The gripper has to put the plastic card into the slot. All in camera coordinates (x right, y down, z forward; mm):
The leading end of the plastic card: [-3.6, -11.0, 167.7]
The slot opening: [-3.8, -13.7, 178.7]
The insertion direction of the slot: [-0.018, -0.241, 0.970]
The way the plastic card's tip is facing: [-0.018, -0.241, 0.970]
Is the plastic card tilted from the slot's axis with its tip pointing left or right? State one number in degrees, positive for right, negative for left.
0.0

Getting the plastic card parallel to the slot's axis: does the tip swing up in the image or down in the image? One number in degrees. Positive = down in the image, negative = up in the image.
0.0

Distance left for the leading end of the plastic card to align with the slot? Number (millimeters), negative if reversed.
0.0
